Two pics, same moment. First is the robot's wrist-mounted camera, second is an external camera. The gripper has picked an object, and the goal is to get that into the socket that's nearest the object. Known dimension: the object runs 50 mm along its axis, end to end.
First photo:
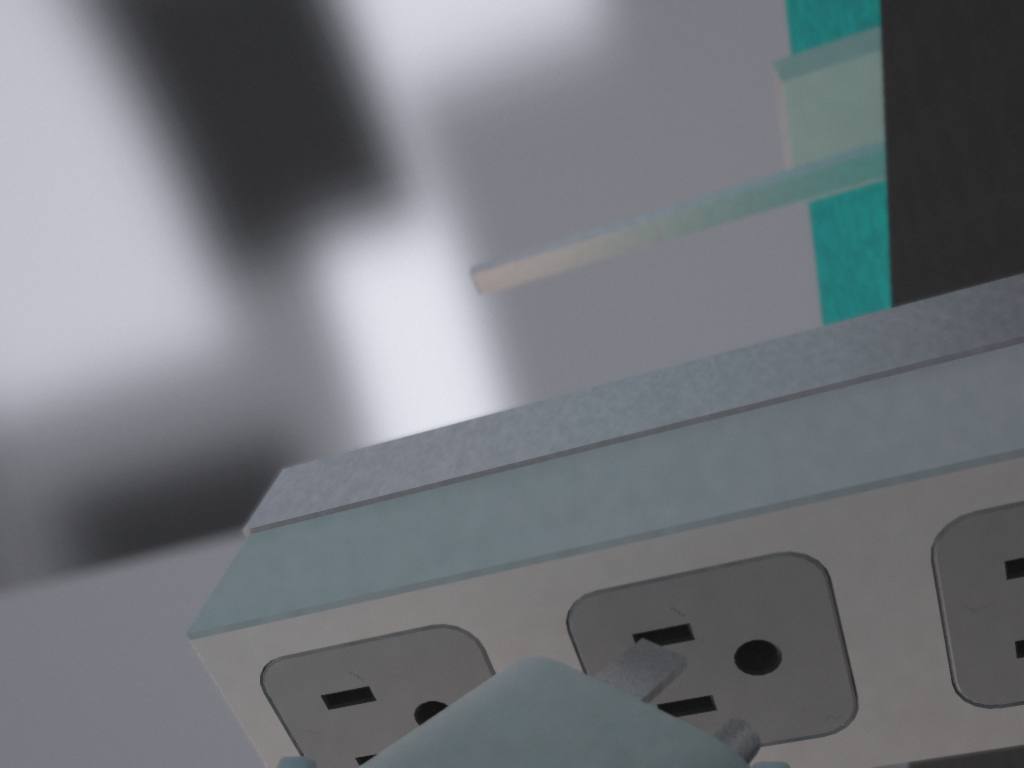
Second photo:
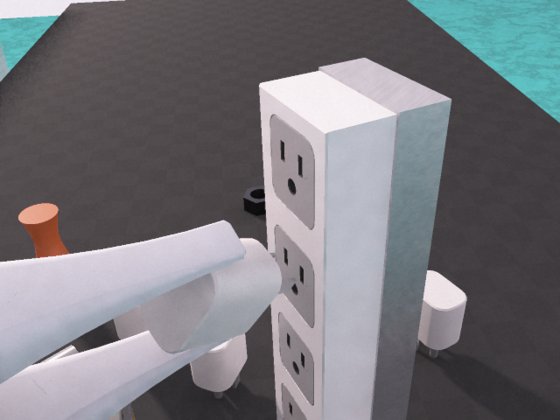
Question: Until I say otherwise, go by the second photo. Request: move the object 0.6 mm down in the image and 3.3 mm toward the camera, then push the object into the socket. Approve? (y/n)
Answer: No. That move goes the wrong way. Tilt the object's back end 5.6° down in the image and 34.6° away from the camera, pivoting on its tip. Turn it 18.1° counterclockwise, as seen from its back end. Shift the object 0.6 mm down in the image and 3.3 mm away from the camera. Then push it straight in.
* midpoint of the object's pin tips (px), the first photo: [697, 714]
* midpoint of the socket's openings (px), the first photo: [713, 665]
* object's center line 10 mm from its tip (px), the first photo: [657, 755]
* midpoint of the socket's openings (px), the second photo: [293, 276]
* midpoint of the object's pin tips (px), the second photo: [273, 281]
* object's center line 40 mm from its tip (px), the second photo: [198, 295]
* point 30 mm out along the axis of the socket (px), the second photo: [221, 301]
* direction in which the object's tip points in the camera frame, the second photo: [0.59, 0.00, 0.81]
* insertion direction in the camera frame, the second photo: [0.89, -0.27, 0.37]
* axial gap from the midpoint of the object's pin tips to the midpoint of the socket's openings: 9.6 mm
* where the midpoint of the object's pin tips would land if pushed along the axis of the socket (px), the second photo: [296, 273]
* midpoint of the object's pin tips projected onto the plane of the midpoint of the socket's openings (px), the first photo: [689, 658]
